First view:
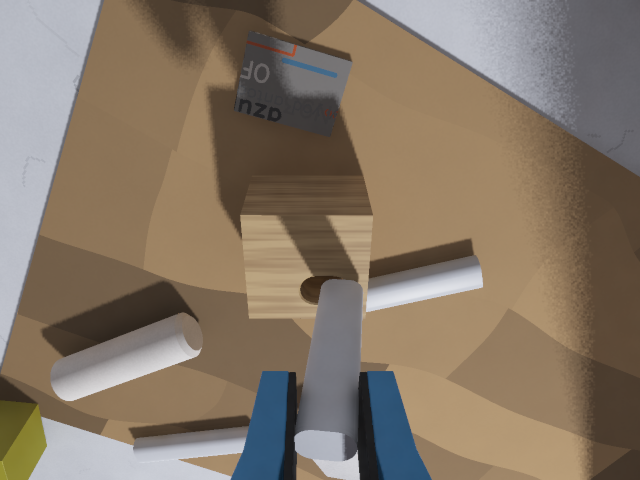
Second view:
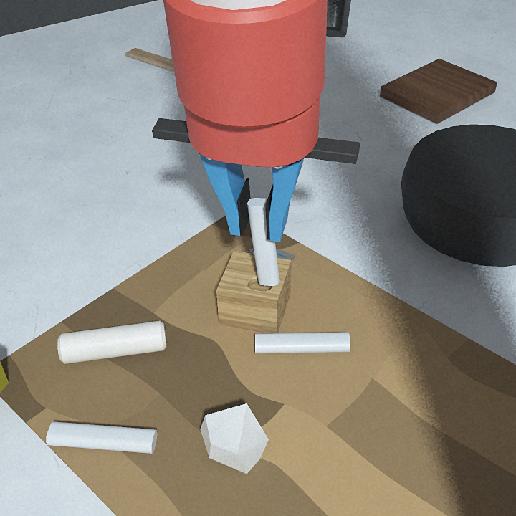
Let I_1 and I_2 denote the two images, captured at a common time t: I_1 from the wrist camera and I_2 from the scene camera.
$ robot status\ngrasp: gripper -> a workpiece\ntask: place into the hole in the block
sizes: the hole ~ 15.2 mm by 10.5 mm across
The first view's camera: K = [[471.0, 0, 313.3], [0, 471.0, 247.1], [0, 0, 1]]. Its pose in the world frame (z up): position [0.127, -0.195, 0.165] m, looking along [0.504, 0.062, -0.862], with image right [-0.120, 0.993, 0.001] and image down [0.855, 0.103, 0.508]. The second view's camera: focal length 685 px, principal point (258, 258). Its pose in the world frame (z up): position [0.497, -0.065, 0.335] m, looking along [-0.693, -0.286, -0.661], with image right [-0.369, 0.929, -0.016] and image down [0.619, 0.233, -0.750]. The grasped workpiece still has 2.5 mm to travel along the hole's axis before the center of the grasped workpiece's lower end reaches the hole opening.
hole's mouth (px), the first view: (323, 290)
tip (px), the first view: (341, 291)
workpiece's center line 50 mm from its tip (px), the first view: (328, 416)
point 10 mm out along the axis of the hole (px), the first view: (324, 310)
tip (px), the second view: (269, 281)
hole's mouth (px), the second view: (259, 284)
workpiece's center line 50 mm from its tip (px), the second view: (260, 213)
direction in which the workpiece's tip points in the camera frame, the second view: [0.11, 0.79, 0.60]
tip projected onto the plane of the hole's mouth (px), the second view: (269, 284)
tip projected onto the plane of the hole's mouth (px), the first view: (341, 286)
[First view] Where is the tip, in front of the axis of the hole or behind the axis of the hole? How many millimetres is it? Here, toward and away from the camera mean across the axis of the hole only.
in front, 1 mm
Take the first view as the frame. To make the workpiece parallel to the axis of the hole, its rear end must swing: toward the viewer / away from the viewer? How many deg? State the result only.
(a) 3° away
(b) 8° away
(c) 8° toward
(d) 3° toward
a
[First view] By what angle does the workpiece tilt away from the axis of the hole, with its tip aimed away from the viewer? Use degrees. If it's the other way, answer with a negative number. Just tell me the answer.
3
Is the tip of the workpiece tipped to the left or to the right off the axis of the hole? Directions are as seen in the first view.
right
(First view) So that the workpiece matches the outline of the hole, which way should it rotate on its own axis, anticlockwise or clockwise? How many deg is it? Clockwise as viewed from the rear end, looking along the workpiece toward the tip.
0°
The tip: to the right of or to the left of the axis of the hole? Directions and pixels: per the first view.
right
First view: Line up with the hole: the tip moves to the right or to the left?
left
